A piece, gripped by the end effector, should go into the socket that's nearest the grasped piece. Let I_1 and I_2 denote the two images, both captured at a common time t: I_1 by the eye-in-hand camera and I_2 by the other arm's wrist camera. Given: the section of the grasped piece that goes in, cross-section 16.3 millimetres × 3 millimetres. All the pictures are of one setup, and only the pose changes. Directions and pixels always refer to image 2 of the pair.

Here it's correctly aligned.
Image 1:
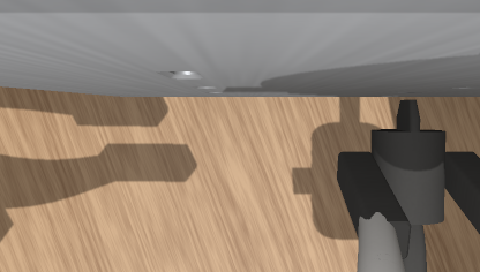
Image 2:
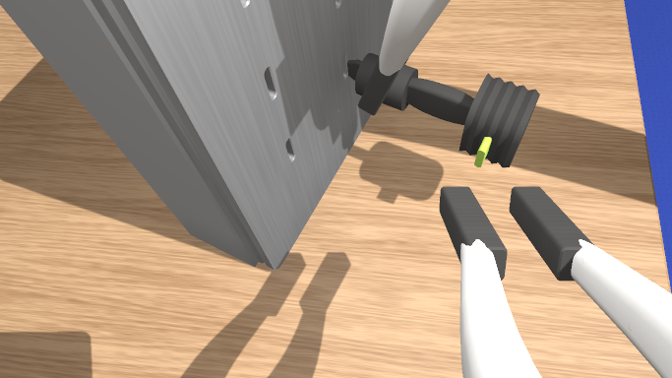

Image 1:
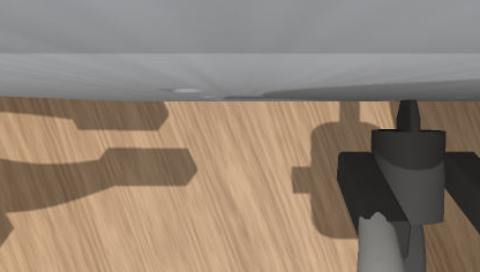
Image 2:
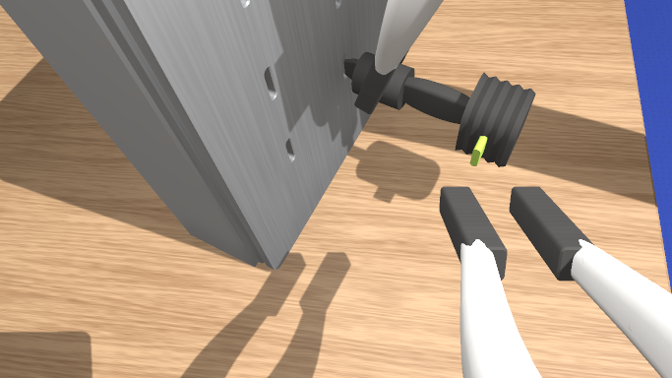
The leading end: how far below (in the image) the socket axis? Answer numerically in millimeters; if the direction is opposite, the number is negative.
0.1
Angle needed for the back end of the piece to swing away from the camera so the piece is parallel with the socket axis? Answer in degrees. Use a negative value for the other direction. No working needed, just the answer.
0

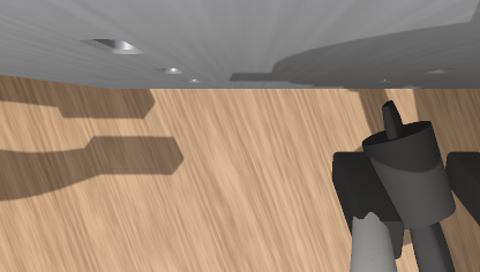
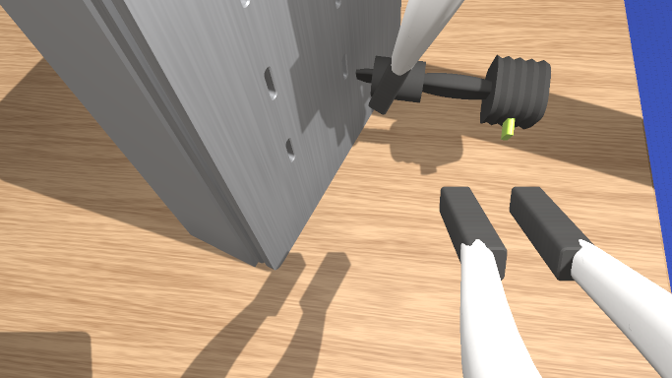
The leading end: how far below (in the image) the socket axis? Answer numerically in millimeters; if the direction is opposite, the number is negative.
1.6
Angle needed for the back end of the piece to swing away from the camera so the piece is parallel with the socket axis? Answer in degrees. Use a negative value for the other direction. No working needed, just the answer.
-14
